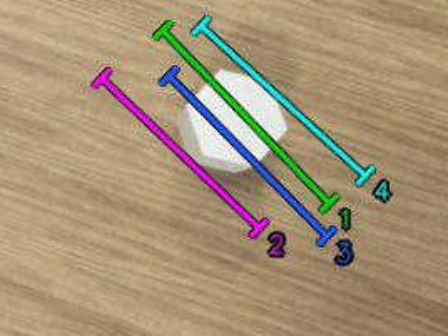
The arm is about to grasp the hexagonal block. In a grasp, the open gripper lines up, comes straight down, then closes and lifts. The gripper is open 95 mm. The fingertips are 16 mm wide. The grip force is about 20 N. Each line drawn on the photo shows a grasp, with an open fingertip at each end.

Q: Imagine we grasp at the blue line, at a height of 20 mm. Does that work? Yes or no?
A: Yes
